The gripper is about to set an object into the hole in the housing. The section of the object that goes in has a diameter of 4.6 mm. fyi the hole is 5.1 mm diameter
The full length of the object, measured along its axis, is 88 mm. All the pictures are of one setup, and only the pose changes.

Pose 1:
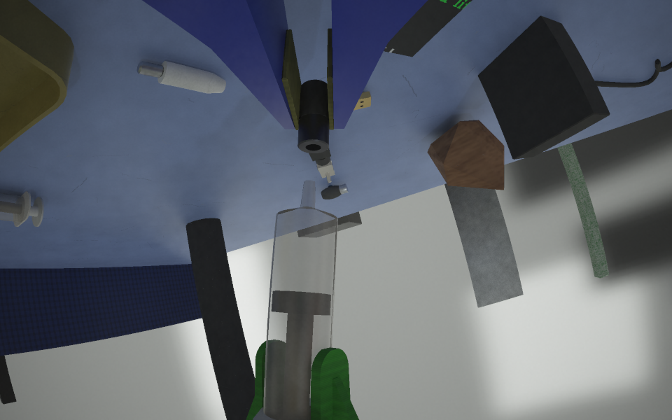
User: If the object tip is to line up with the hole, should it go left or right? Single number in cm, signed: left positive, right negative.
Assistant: -0.09

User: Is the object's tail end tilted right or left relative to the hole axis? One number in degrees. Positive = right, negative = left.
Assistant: -3

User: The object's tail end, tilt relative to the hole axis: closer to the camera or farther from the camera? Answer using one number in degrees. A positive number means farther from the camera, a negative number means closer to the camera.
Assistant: -3

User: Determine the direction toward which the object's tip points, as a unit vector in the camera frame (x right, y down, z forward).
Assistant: [0.05, -0.95, 0.30]

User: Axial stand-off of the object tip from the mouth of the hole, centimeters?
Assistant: 1.16 cm

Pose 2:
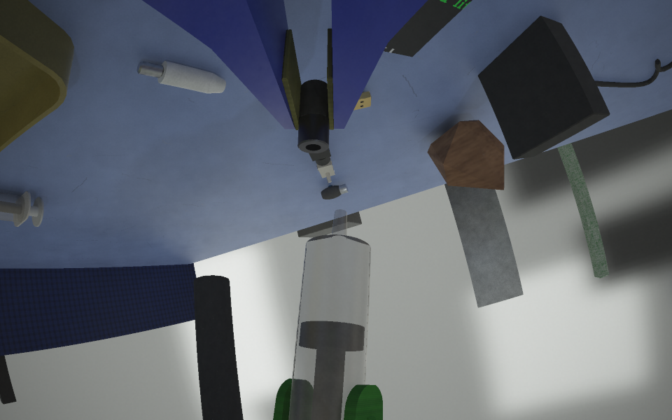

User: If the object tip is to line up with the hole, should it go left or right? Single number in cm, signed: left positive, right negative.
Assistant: 0.88

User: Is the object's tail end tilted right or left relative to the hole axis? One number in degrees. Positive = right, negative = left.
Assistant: -4

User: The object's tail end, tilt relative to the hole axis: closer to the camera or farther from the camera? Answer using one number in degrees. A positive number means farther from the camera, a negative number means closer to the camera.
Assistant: -14

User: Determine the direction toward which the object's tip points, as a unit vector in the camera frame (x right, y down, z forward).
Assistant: [0.07, -0.88, 0.48]

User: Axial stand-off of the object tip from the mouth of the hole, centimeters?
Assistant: 2.15 cm

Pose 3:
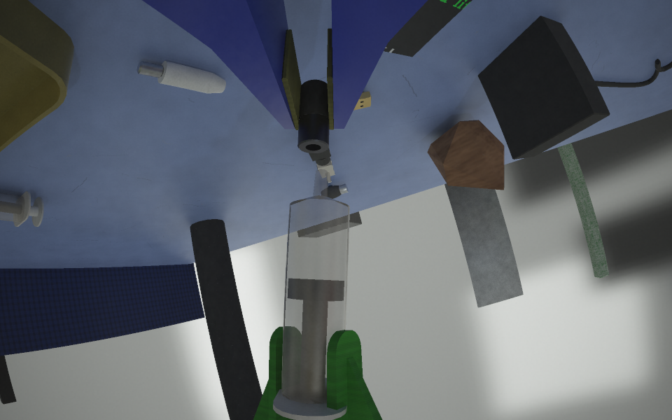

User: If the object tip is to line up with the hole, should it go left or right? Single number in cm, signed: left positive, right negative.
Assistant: 0.28

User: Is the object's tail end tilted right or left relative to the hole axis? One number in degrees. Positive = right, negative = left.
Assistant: -2

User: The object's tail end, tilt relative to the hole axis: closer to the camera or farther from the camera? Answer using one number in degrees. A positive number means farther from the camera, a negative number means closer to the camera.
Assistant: 2

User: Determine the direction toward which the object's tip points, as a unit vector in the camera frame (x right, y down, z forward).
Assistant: [0.04, -0.97, 0.22]

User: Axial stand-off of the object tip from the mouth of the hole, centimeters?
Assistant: 0.73 cm

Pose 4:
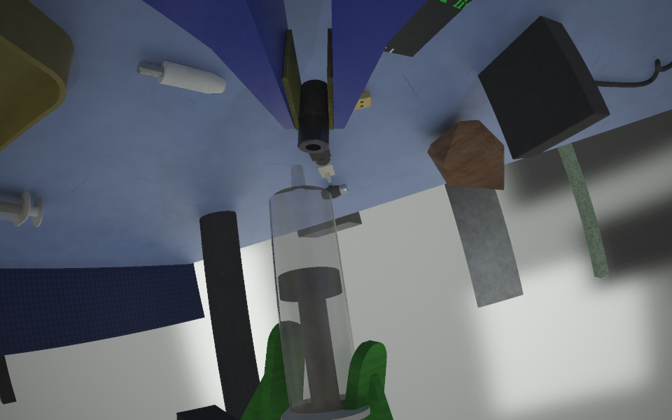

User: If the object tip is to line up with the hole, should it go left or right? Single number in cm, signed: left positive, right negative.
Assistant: -0.50

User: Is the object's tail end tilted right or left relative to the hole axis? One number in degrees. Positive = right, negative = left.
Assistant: 7

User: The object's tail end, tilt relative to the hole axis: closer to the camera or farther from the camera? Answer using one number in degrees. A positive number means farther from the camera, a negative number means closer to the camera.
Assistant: -10

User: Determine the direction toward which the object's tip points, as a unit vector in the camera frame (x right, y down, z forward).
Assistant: [-0.14, -0.91, 0.40]

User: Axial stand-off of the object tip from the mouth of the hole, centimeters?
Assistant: 0.71 cm
